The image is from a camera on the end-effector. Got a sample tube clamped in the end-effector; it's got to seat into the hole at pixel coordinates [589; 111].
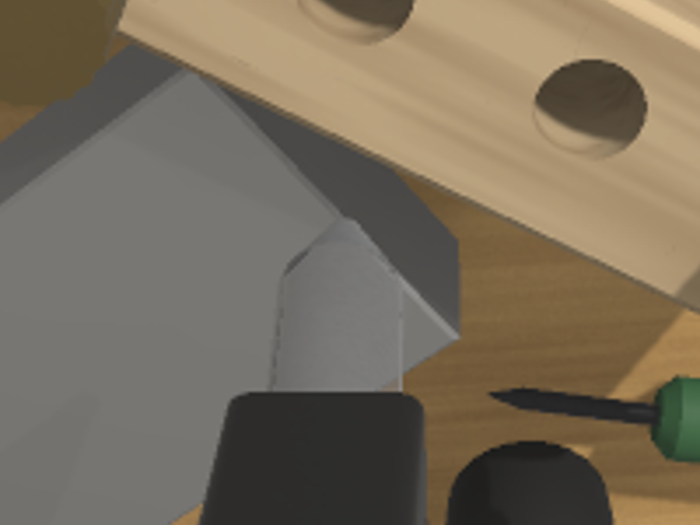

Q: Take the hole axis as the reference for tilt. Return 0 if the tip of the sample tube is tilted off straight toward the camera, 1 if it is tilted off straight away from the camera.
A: 0
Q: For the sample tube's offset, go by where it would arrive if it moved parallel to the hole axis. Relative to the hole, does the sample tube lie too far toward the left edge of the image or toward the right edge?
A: It lies too far toward the left edge.
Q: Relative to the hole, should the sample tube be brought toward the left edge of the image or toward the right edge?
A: It should be brought toward the right edge.
